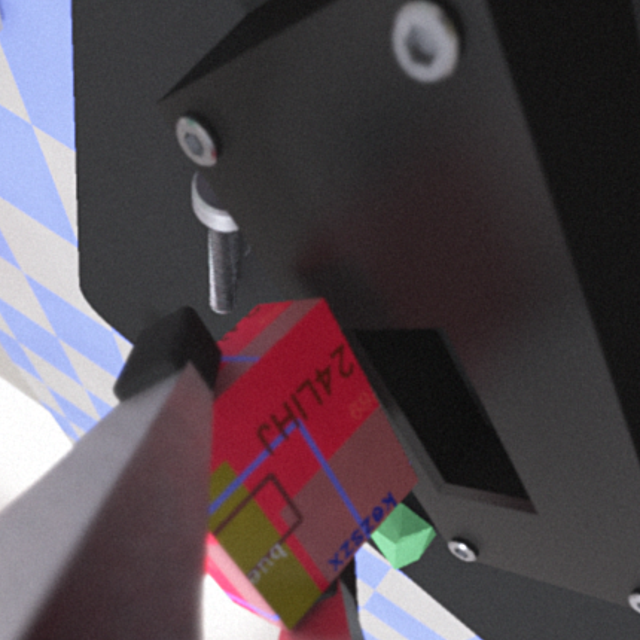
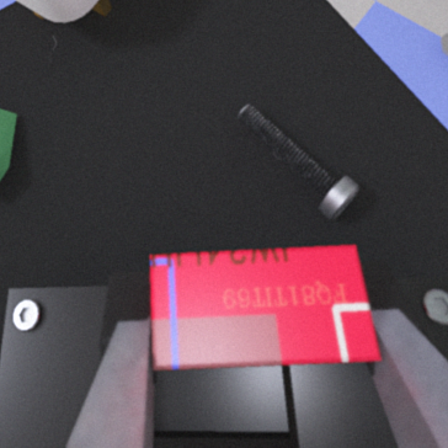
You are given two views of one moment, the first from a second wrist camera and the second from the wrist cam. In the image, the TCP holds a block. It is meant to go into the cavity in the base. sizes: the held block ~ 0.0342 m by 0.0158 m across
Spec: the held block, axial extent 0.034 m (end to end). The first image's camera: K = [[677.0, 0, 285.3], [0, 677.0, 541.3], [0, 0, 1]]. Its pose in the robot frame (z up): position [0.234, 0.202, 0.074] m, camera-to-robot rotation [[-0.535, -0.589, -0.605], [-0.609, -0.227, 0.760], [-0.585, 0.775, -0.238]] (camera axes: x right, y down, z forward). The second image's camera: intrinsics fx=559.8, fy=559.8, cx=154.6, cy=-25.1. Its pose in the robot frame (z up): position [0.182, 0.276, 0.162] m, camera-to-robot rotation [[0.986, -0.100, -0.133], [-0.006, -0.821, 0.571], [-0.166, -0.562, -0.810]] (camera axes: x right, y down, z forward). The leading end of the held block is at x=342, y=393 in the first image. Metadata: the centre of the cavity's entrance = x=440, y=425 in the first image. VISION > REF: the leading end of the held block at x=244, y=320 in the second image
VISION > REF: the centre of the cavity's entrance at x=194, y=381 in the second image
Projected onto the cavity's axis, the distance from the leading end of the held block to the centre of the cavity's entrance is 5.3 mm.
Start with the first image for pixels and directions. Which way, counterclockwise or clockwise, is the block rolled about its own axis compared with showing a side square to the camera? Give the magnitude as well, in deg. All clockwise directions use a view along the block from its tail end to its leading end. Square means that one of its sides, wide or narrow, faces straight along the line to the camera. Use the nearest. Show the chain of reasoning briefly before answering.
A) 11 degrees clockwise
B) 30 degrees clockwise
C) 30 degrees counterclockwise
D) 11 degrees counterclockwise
Across its leading end, its midline runs from x=292, y=302 to x=385, y=470
Square to the camera, that would run from x=267, y=317 to x=416, y=466
So it's rolled about 30° clockwise
=> B
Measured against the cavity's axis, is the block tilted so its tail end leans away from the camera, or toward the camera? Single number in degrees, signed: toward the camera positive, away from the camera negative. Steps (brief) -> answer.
Leading end at x=342, y=393
30 mm back along its center line: x=215, y=525
If it were straight, that would be at x=228, y=539
The difference has a component of 2.5 px toward the camera
At about 1.44 px/mm, that's 2.5 / 1.44 = 1.7 mm
Its tail end leans asin(1.7 / 30) = 3° that way, so its leading end points away from the camera
=> 3
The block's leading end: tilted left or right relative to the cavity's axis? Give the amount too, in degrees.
right, 5 degrees
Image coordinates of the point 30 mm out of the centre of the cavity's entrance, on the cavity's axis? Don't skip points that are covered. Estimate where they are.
x=333, y=574
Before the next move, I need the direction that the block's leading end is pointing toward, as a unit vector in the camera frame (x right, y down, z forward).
[0.64, -0.71, 0.29]
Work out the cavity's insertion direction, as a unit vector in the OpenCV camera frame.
[0.59, -0.78, 0.24]
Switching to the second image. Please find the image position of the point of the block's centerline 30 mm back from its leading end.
x=257, y=306
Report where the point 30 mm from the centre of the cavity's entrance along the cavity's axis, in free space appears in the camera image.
x=174, y=386
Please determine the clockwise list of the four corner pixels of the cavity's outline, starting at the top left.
x=109, y=330, x=278, y=328, x=290, y=439, x=105, y=438
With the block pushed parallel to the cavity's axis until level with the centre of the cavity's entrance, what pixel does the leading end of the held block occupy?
x=245, y=322
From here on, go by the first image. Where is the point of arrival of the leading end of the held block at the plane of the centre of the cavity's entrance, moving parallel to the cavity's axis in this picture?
x=361, y=369
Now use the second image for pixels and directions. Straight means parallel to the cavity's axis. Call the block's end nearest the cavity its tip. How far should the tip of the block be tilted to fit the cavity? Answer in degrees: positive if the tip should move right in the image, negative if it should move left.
+6°
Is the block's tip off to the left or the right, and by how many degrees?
The left, 6°
